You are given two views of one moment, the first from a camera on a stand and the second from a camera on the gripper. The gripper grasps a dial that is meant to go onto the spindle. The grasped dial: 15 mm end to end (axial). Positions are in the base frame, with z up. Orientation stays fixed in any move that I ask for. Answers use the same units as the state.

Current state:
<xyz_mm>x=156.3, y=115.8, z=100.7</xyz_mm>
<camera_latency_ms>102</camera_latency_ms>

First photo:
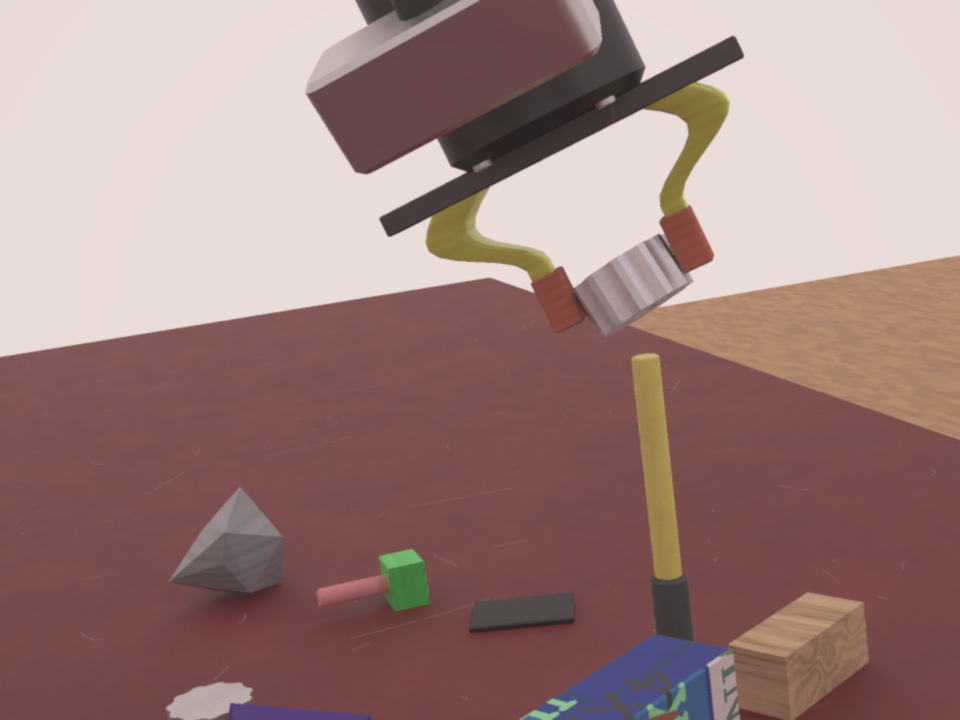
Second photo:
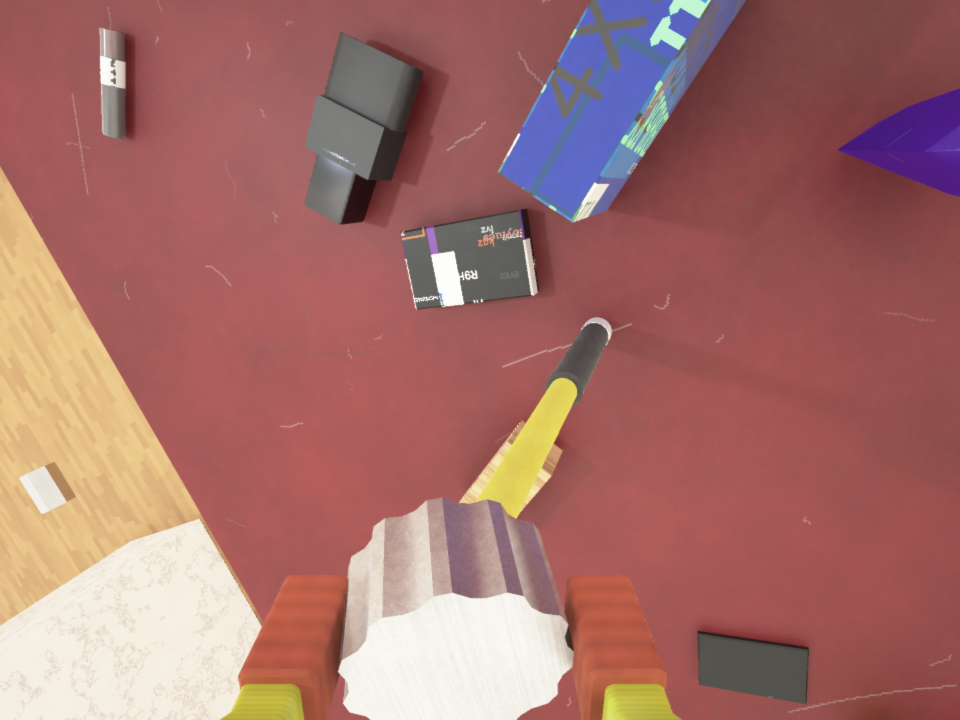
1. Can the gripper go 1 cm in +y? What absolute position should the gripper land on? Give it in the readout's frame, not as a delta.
x=156.3, y=125.8, z=100.7
